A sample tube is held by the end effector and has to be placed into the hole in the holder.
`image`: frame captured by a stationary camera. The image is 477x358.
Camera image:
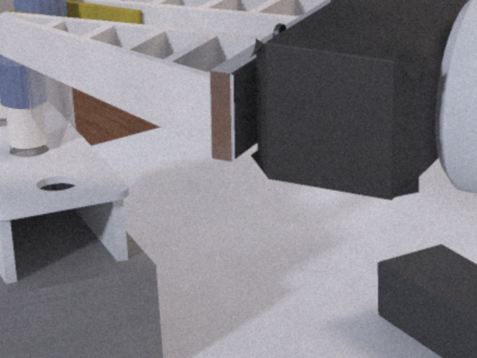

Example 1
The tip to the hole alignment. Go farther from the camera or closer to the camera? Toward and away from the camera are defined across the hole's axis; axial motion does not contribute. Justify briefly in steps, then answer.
Tip at [55, 147], hole at [57, 183]
Gap along the axis ≈ 11.3 mm
Pushed straight in, it lands at [58, 185]
Its miss has a component of 2.5 px closer to the camera
Scale that way ≈ 1.3 px/mm
Offset = 2.5 / 1.3 = 1.9 mm
Answer: farther

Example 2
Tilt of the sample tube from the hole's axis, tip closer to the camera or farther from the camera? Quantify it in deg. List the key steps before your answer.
Tip at [55, 147]
30 mm back along its center line: [44, 40]
If it were straight, that would be at [44, 40]
The difference has a component of 0.7 px farther from the camera
At about 1.04 px/mm, that's 0.7 / 1.04 = 0.7 mm
Its upper end leans asin(0.7 / 30) = 1° that way, so its tip points closer to the camera
Answer: closer, 1°

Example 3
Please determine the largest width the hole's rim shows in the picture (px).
41 px

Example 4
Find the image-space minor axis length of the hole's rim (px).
14 px

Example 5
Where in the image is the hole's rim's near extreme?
[57, 190]

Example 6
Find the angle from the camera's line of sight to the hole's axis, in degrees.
69°

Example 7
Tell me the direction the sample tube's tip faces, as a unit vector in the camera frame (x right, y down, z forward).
[0.01, 0.93, 0.37]

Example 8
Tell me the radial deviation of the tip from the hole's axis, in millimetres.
2.0 mm
